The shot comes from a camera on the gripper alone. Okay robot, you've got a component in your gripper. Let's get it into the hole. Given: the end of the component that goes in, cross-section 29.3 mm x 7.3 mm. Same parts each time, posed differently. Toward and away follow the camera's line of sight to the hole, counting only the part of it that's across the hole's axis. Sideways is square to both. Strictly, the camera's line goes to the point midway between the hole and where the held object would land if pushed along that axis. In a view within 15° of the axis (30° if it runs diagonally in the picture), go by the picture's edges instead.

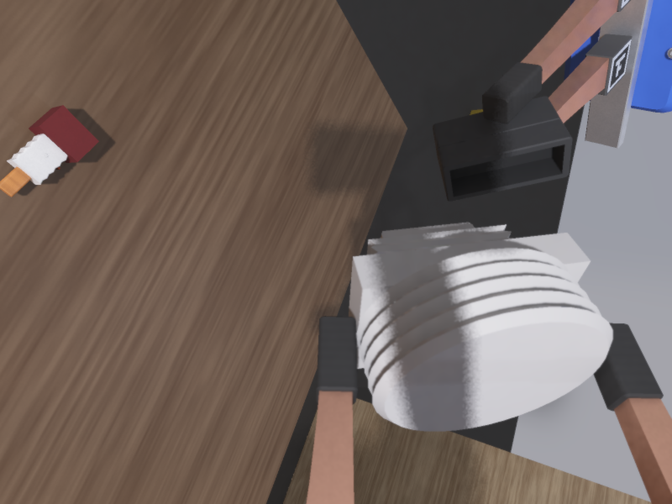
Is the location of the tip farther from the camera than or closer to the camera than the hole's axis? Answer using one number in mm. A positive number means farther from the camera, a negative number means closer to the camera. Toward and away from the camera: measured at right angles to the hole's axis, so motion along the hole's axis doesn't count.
3.1
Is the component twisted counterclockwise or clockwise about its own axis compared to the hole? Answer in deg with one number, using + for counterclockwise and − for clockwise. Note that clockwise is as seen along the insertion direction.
-19
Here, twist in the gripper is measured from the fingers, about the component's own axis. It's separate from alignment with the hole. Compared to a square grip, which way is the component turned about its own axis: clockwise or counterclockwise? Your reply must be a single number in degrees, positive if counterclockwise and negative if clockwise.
0
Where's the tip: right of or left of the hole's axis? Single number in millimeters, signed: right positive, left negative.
-28.5
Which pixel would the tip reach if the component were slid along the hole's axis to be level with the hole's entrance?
[419, 204]
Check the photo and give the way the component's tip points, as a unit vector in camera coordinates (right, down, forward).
[-0.18, -0.69, 0.70]

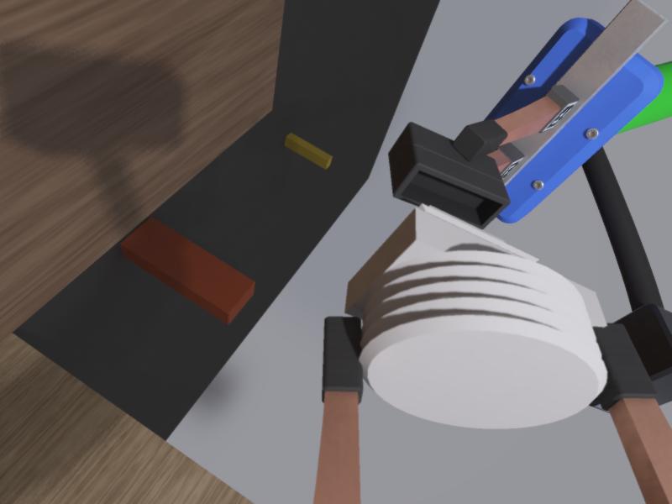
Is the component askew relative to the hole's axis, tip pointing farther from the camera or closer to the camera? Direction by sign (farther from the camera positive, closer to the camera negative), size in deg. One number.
3
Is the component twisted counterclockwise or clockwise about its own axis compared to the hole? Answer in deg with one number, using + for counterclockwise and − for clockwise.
-1
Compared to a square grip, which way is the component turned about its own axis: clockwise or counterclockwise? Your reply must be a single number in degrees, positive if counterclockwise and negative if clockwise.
-25
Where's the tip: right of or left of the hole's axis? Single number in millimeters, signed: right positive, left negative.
0.3
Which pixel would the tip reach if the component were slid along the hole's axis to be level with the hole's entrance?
[453, 199]
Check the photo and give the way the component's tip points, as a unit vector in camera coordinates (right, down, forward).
[0.11, -0.74, 0.66]

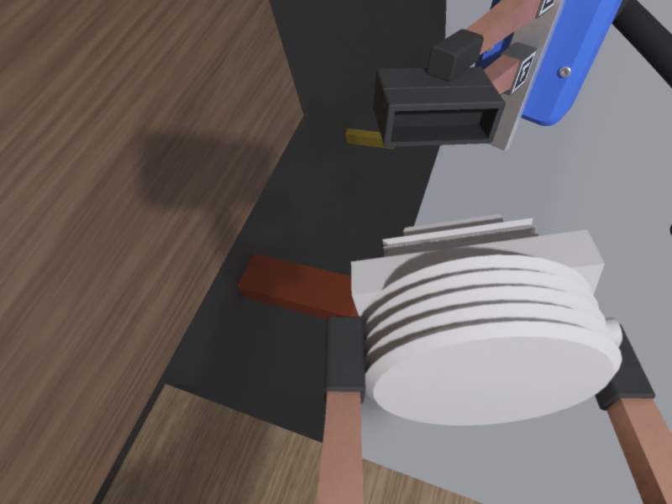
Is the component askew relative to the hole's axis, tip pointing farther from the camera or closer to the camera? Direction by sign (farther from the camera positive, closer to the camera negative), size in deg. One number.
3
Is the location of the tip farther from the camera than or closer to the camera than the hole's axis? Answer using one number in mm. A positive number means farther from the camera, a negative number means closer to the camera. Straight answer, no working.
15.7
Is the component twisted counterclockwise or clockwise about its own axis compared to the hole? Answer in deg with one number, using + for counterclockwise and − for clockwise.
14
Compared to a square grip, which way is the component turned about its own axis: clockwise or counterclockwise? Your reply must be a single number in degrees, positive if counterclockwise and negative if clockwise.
14
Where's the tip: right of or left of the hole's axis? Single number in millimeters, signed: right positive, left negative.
-9.8
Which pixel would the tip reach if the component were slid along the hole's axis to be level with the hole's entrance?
[429, 171]
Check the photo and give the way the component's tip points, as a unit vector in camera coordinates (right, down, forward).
[0.01, -0.75, 0.66]

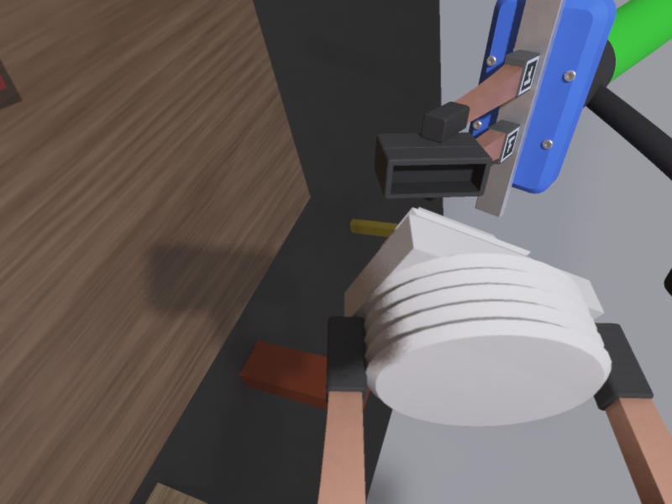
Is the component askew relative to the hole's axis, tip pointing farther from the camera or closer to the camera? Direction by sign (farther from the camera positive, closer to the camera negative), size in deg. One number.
-7
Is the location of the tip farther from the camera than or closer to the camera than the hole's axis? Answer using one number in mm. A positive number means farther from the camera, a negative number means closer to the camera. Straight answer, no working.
0.7
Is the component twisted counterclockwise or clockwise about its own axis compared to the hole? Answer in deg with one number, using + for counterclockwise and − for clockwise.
-23
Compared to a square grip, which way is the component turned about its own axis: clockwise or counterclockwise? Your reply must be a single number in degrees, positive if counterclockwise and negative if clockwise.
-23
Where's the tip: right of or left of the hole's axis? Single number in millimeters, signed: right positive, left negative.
-4.1
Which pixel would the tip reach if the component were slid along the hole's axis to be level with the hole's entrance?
[428, 186]
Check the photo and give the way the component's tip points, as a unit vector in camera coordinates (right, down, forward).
[0.01, -0.75, 0.66]
